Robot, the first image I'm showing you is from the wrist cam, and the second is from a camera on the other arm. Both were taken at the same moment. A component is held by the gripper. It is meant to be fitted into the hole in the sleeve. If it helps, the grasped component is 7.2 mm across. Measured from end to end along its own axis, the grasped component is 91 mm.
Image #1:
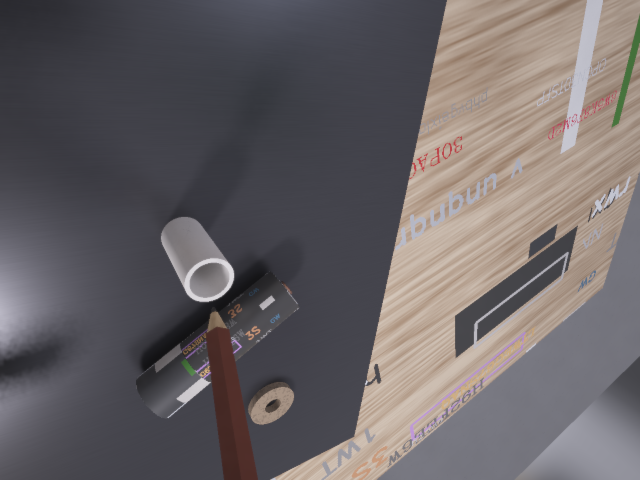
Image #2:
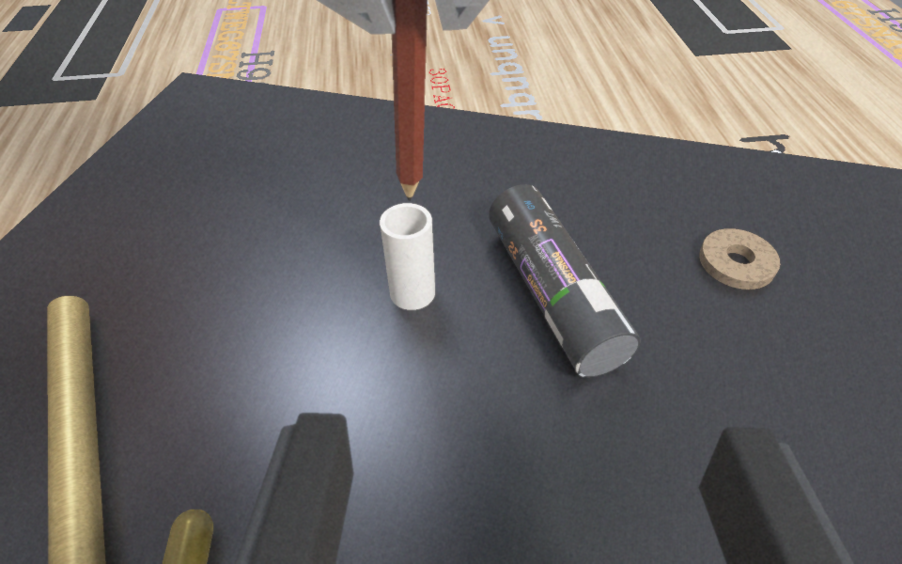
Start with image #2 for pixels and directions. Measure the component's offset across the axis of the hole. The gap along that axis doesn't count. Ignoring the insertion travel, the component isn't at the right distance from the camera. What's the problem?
It's too close to the camera.
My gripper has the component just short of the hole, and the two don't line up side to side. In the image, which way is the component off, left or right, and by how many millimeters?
Right, 1.6 mm
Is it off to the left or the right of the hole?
right
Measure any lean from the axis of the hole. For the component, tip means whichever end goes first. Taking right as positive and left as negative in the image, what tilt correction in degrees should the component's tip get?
2.7°
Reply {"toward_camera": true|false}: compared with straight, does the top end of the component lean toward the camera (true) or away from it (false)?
{"toward_camera": true}
